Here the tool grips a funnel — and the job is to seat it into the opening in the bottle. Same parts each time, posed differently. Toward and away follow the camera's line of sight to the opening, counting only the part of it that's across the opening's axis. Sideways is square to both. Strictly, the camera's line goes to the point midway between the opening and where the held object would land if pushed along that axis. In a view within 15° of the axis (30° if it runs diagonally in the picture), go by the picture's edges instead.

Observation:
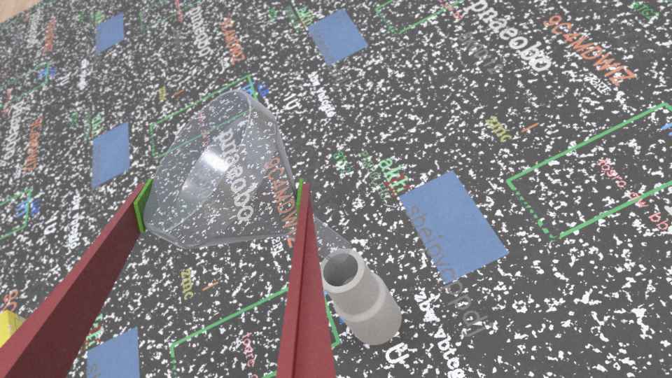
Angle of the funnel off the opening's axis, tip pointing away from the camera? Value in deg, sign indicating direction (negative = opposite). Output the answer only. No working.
-12

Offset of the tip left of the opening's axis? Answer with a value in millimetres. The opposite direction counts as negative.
-3.8

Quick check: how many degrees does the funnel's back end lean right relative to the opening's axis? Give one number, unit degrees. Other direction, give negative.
-18
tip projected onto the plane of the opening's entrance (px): [346, 260]
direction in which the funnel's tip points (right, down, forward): [0.66, 0.48, 0.58]

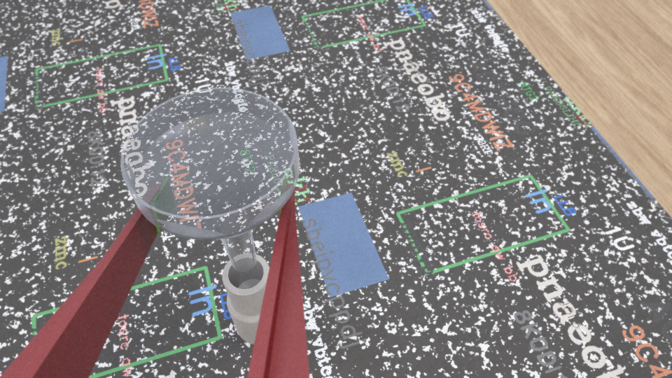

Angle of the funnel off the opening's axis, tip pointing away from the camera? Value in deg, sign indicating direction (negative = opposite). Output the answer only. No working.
0

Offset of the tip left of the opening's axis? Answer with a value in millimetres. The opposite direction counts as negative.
-0.7

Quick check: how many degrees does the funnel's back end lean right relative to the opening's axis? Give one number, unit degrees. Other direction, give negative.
0
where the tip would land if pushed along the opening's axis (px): [246, 268]
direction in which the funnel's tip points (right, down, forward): [0.00, 0.59, 0.81]
